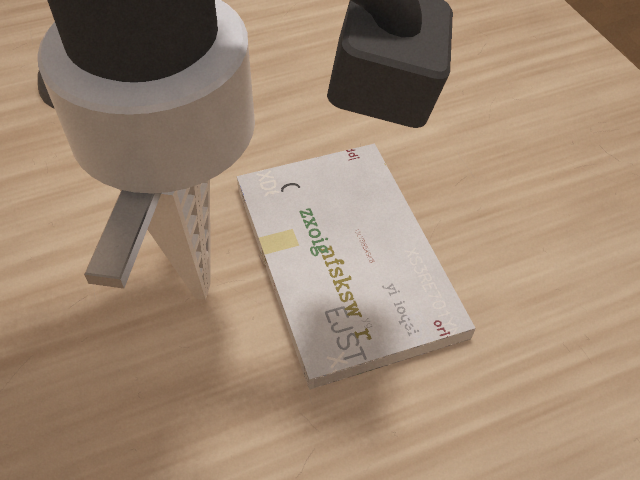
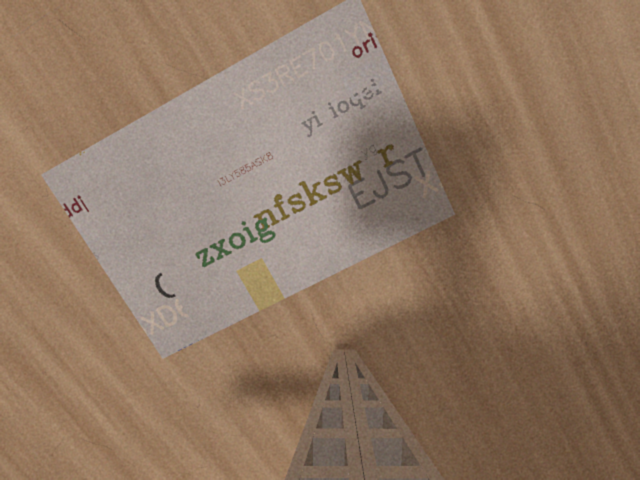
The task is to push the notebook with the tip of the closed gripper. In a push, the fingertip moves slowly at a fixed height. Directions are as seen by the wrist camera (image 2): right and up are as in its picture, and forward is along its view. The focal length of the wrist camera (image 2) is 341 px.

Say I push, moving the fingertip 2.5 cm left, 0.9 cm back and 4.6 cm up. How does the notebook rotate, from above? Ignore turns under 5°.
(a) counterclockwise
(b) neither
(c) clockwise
b

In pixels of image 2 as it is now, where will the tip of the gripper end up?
(280, 243)

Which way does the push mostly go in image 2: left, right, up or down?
up
